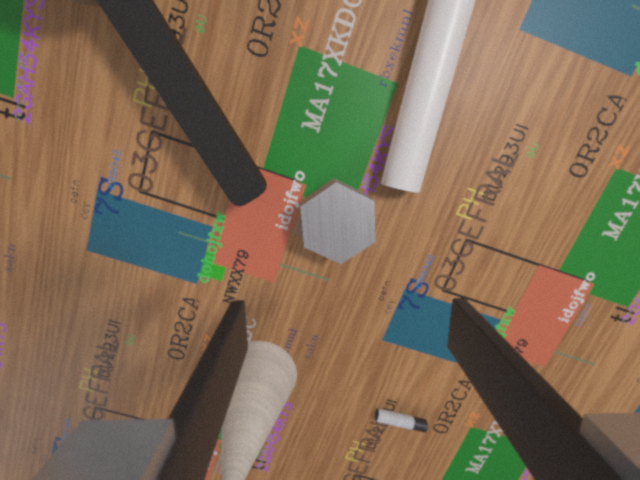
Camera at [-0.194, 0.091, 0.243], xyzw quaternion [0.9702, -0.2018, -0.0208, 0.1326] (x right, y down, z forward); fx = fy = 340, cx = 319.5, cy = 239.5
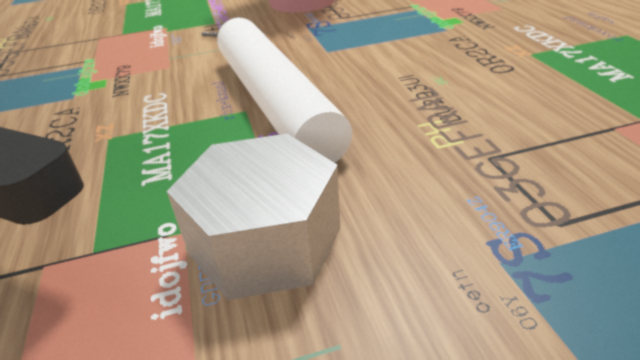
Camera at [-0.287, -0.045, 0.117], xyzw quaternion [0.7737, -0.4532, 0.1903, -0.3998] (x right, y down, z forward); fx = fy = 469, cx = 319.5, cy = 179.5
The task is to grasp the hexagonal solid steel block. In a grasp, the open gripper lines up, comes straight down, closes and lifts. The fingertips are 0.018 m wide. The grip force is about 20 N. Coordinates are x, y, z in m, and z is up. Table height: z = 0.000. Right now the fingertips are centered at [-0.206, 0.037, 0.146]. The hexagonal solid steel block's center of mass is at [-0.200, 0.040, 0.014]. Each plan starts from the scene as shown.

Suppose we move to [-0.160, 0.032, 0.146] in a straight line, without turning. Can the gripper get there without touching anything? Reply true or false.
true

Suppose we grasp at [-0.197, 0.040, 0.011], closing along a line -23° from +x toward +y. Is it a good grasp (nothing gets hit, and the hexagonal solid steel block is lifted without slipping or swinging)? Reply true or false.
true

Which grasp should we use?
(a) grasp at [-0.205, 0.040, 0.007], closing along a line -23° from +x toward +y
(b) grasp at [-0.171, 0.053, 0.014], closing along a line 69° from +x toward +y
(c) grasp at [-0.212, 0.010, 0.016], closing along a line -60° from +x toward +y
(a)

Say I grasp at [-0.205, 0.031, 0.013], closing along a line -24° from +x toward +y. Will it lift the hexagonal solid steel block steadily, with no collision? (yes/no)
yes

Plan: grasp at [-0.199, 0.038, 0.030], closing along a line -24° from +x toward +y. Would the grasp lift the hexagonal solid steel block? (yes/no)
no

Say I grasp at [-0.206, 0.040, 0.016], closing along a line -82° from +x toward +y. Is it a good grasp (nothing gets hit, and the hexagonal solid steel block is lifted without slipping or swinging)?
Yes.

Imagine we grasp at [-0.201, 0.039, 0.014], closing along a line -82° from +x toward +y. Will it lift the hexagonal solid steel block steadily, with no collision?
Yes.

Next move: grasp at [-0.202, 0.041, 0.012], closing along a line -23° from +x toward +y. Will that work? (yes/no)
yes
